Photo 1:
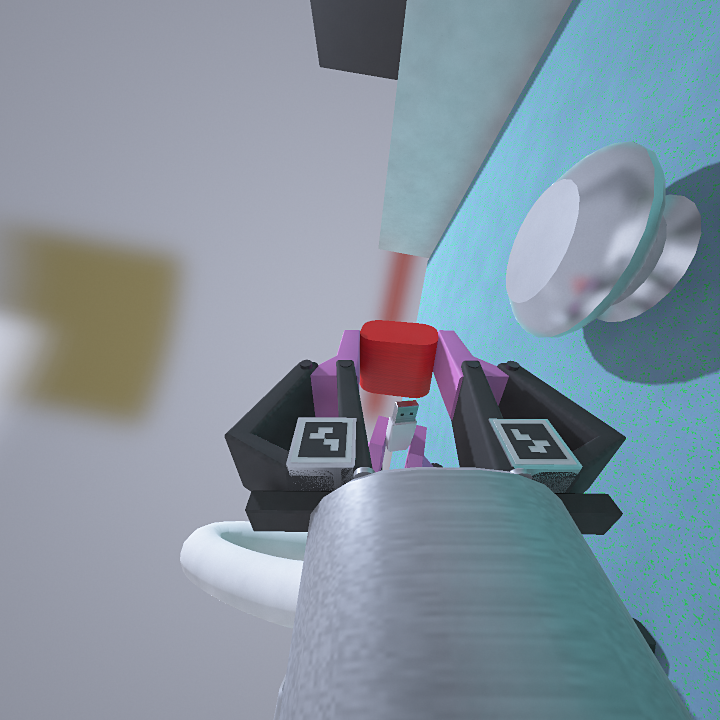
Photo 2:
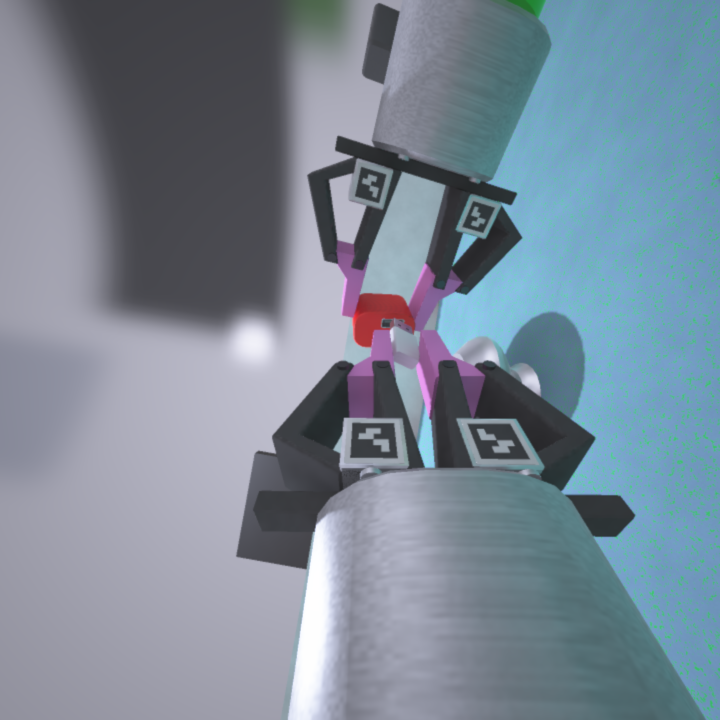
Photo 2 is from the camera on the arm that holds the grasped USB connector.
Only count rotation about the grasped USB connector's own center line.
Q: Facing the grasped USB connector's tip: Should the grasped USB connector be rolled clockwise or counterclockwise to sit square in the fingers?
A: clockwise
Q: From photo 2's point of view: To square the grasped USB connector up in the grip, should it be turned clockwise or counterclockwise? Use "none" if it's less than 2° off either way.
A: counterclockwise
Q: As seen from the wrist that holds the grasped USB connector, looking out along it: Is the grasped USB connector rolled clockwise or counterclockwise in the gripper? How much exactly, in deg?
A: clockwise, 29°
